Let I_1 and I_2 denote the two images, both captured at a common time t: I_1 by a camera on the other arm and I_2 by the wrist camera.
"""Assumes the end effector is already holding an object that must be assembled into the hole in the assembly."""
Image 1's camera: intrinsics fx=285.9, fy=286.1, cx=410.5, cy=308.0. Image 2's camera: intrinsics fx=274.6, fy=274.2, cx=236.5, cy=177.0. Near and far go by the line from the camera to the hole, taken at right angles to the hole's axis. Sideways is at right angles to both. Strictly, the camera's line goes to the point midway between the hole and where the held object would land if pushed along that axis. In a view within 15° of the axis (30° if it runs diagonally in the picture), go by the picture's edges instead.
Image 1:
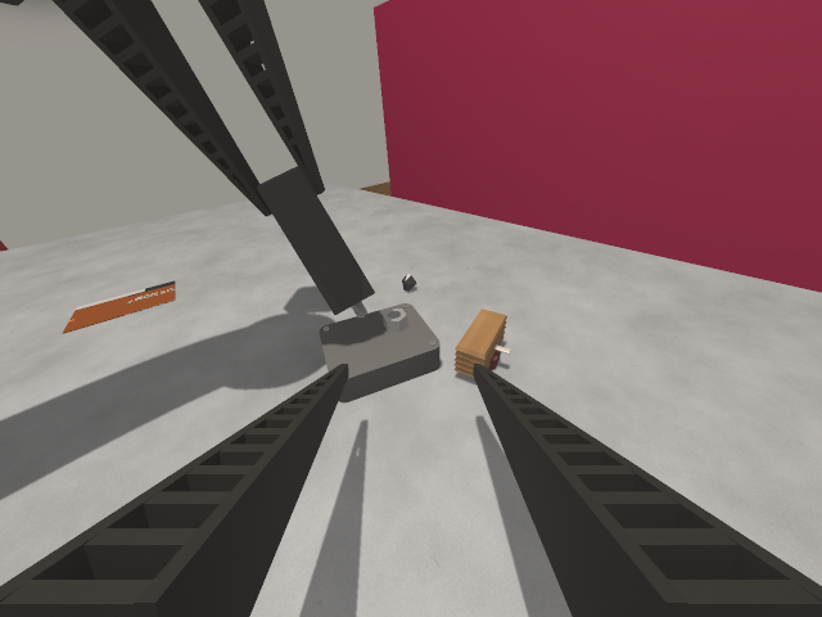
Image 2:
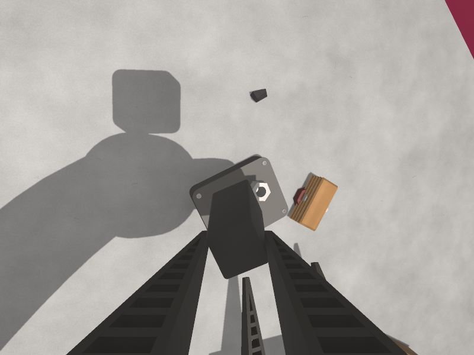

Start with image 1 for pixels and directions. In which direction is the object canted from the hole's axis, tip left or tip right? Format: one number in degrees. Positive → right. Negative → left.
17

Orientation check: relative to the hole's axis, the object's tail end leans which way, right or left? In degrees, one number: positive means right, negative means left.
-17

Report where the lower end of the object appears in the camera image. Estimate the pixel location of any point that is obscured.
(362, 314)

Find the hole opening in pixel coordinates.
(394, 314)

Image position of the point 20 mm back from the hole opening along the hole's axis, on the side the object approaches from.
(391, 290)

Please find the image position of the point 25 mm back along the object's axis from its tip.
(345, 285)

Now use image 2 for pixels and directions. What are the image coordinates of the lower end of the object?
(237, 197)

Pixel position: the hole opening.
(261, 191)

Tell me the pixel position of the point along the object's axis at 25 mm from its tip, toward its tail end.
(237, 206)

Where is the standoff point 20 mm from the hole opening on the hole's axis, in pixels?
(270, 196)

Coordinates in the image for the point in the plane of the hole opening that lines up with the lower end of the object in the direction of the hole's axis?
(236, 197)

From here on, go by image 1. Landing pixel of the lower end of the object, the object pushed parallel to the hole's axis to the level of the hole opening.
(363, 318)
